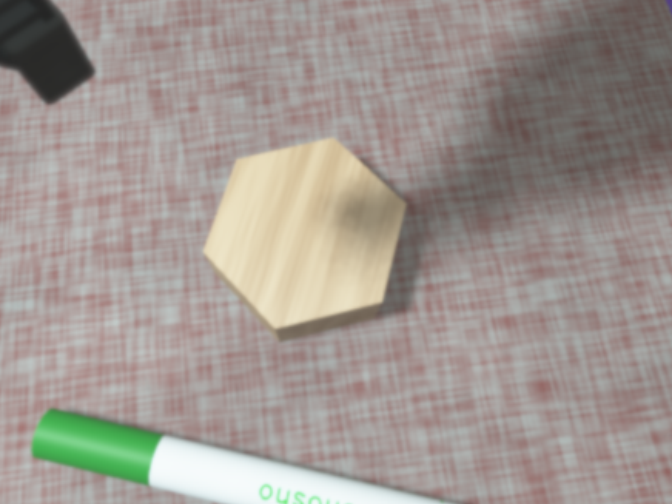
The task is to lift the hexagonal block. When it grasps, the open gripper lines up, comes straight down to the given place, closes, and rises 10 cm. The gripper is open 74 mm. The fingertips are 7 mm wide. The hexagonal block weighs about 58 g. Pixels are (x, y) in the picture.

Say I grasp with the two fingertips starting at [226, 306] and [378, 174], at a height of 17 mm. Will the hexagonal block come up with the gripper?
Yes
